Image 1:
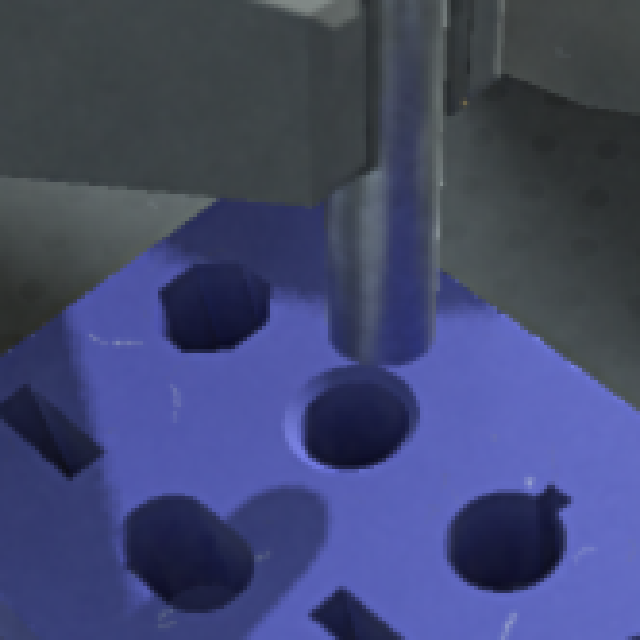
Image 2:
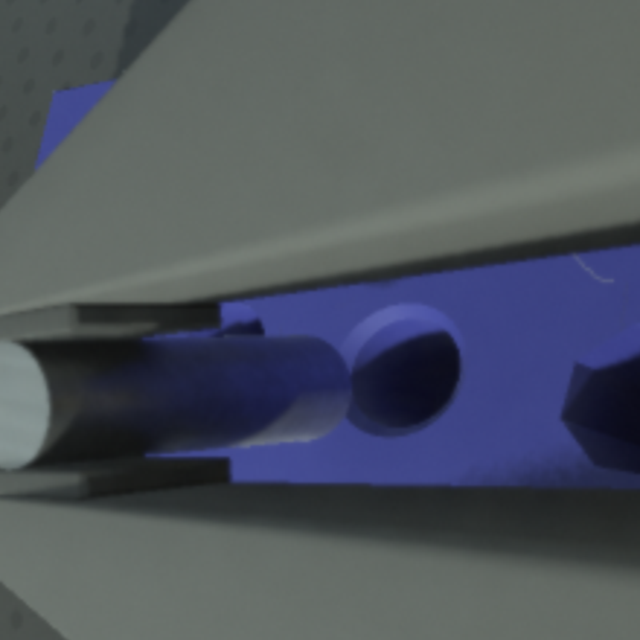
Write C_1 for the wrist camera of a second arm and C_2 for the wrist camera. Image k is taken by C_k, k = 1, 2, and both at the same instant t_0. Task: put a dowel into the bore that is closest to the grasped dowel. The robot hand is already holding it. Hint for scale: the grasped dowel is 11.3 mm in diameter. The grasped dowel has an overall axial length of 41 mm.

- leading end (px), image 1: (381, 333)
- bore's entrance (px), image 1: (351, 418)
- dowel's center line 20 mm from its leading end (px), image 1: (382, 162)
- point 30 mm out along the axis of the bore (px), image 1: (305, 217)
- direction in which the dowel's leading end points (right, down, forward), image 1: [-0.06, 0.66, 0.75]
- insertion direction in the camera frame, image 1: [0.06, 0.49, 0.87]
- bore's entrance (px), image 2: (395, 370)
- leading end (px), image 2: (301, 387)
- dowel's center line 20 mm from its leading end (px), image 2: (170, 395)
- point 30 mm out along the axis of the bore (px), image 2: (207, 305)
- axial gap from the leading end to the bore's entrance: 11.4 mm
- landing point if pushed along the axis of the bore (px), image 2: (368, 408)
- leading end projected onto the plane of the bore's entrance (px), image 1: (394, 403)
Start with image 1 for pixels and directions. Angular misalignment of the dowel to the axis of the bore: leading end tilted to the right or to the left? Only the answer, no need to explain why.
left
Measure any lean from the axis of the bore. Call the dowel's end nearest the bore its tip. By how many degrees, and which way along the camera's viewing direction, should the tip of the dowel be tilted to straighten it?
10° away from the camera
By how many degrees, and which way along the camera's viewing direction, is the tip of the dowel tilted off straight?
10° toward the camera
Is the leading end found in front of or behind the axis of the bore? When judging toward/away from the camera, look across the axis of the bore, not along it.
behind
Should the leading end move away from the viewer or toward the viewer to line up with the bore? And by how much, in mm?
0.8 mm toward
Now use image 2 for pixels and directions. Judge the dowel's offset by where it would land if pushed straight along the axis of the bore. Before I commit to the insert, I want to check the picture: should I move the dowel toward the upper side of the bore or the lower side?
Move it toward the upper side in the picture.
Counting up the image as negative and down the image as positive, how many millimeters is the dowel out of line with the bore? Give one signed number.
+4.9 mm
